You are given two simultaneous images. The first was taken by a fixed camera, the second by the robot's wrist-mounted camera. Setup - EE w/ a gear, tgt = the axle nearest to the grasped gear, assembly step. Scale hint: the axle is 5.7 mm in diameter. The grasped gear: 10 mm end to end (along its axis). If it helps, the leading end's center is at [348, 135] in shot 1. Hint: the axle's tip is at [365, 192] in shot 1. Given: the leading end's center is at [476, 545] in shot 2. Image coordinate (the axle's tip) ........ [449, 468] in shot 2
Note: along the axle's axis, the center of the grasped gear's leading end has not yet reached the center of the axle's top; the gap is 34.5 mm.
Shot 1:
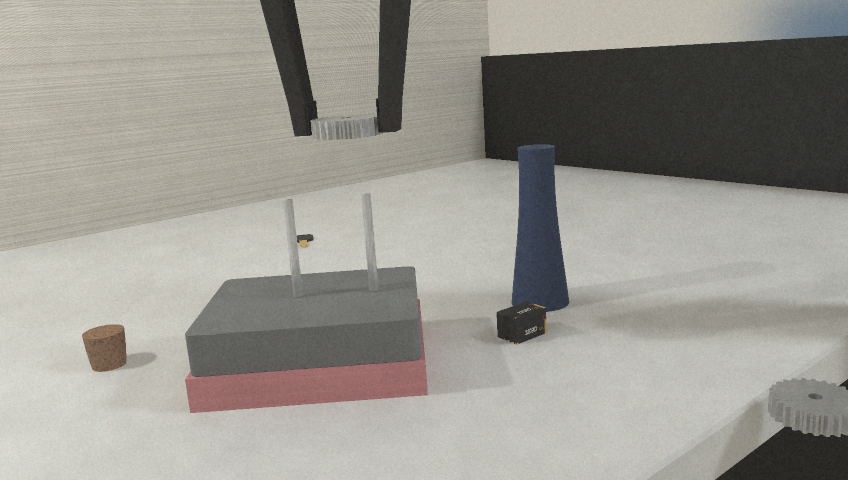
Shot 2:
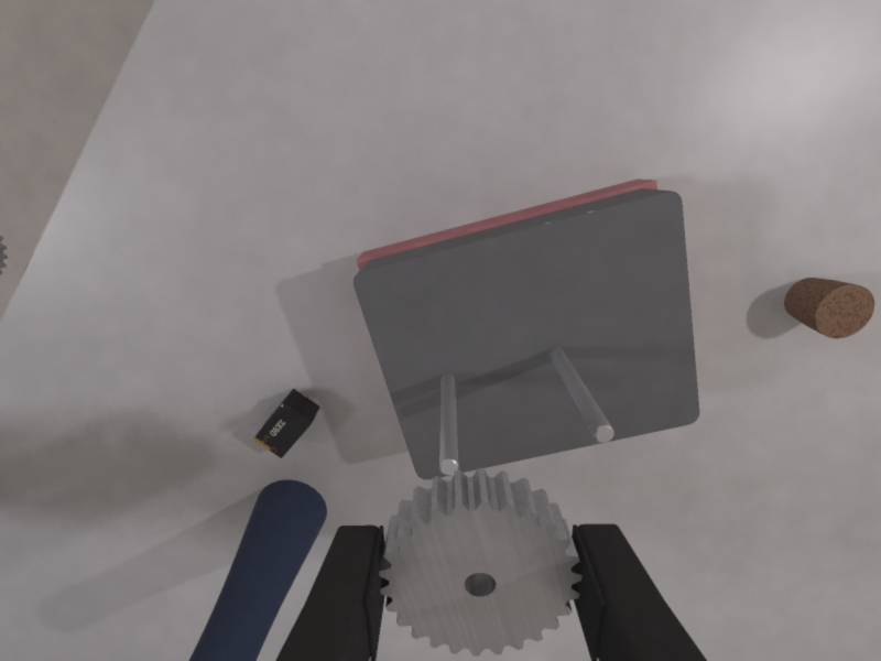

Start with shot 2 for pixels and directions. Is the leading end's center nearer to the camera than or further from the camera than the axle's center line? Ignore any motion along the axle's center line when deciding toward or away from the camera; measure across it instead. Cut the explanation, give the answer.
nearer
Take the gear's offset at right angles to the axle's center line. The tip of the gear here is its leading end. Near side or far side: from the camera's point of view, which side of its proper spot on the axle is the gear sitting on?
Near side
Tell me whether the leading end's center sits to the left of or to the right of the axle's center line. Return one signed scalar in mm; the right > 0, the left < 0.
6
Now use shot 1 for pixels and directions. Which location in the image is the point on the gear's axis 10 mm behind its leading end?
[346, 117]
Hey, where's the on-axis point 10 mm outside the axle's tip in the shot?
[364, 176]
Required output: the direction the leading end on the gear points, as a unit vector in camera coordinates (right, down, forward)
[0.07, 0.97, 0.24]
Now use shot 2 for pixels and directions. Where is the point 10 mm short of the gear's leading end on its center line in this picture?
[480, 584]
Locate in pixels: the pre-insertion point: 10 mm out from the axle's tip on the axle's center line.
[449, 490]
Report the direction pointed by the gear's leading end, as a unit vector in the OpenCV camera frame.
[0.01, -0.33, 0.94]
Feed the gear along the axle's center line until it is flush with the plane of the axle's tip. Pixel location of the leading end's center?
[469, 453]
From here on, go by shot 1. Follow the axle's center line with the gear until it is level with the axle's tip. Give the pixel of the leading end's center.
[353, 194]
